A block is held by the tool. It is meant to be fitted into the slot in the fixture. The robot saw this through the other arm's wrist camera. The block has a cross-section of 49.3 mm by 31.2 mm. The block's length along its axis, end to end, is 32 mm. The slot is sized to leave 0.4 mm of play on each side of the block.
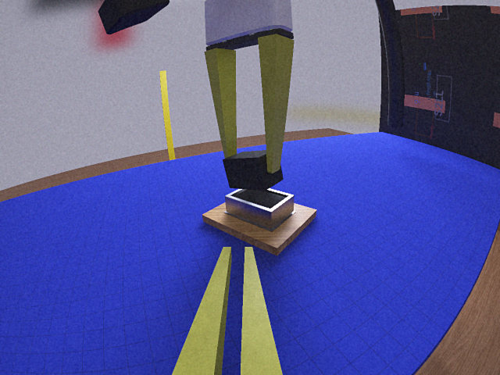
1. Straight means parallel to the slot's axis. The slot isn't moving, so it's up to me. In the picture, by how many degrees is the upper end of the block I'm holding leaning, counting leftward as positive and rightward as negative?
10°
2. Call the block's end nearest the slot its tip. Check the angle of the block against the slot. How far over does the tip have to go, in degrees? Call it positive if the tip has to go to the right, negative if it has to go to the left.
-10°
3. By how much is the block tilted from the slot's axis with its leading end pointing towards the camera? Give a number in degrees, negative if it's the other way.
5
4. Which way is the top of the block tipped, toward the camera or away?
away
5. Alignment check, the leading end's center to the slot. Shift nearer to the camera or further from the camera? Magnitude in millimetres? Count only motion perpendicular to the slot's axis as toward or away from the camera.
Hard to tell from this view: somewhere between 3 mm further and 14 mm further. I'd look again from closer, or from another side.
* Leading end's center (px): (256, 184)
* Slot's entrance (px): (259, 195)
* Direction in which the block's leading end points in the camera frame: [0.21, 0.93, 0.30]
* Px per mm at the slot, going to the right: 0.9
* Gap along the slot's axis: 15 mm
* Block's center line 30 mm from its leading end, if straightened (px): (255, 156)
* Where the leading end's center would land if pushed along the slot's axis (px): (256, 197)
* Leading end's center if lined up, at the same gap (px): (258, 182)
